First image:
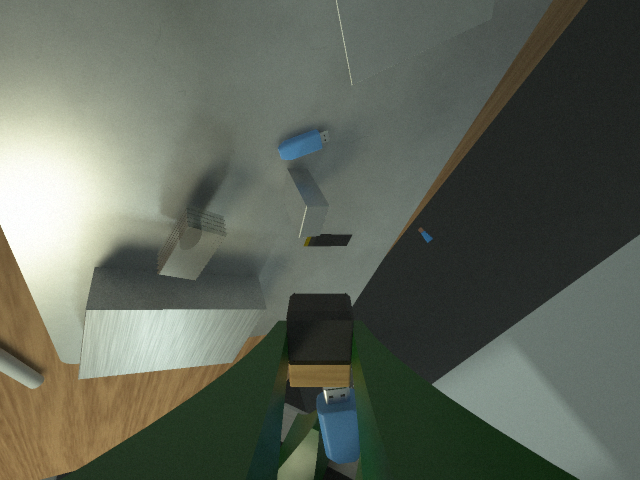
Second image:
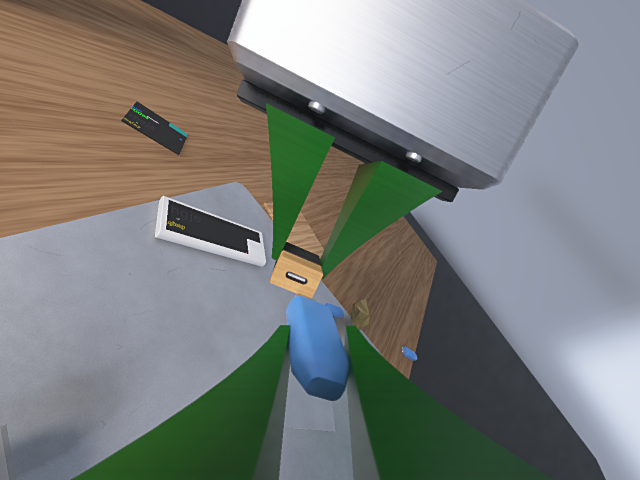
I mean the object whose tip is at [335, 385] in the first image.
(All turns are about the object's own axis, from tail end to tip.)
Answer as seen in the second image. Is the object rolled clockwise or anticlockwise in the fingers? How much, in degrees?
Clockwise, 27°
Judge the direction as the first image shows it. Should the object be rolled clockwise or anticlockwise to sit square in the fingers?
Clockwise
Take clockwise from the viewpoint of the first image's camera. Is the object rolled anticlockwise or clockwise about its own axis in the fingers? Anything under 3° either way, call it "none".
Anticlockwise
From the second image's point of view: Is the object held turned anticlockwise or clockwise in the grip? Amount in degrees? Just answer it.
Clockwise, 27°
